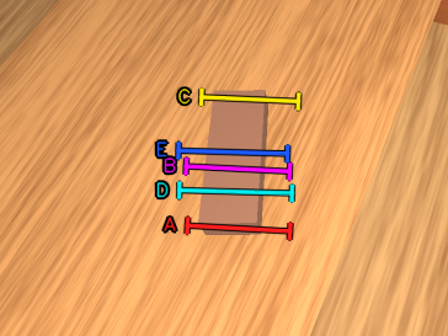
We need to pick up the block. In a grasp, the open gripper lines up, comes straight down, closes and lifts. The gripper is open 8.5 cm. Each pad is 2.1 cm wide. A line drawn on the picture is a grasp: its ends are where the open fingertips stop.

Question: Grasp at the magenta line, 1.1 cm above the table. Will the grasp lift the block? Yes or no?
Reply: Yes
